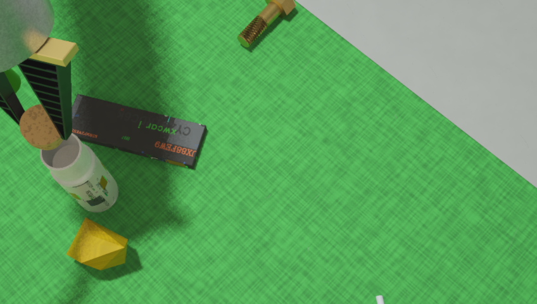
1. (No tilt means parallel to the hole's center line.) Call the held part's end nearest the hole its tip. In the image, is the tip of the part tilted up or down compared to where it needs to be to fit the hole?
up

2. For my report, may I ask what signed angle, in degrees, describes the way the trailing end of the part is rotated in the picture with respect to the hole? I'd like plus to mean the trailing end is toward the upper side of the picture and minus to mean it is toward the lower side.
-3.7°

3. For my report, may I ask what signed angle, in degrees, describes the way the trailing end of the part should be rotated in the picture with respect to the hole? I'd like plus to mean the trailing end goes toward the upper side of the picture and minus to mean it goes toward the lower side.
+3.7°

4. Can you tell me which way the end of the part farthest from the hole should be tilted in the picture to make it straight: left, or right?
Left
